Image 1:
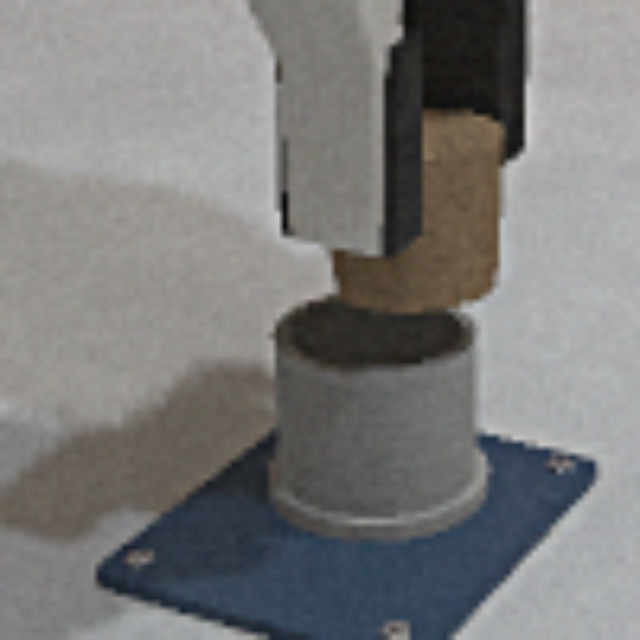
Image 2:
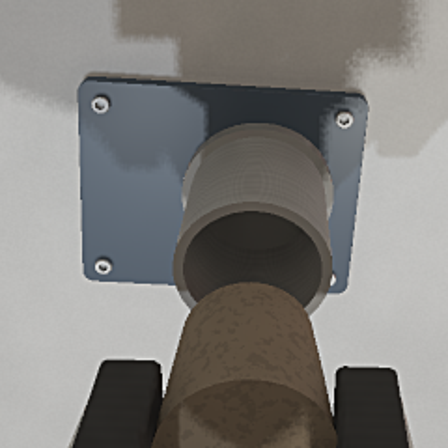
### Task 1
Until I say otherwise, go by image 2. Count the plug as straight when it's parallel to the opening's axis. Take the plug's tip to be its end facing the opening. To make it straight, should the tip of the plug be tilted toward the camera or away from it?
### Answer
The tip should be tilted 4° toward the camera.

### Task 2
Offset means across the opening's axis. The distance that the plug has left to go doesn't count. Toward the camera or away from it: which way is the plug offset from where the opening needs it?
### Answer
Away

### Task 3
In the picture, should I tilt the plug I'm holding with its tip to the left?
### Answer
No
